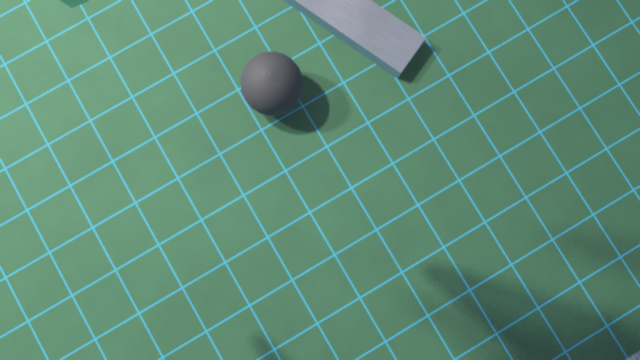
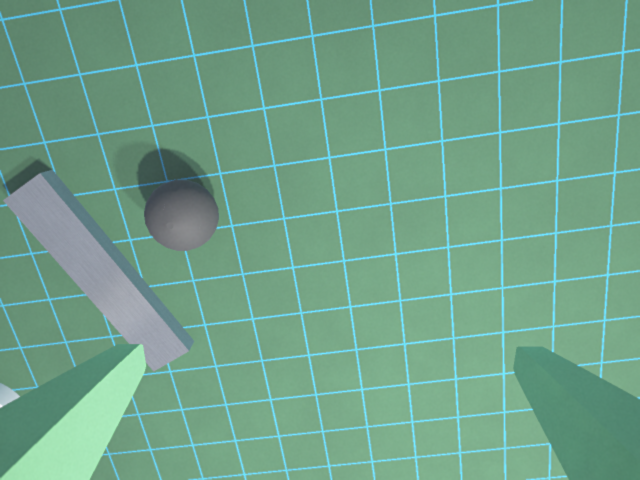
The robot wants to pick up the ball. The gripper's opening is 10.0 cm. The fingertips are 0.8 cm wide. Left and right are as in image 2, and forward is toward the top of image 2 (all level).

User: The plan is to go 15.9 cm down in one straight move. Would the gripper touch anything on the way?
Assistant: No
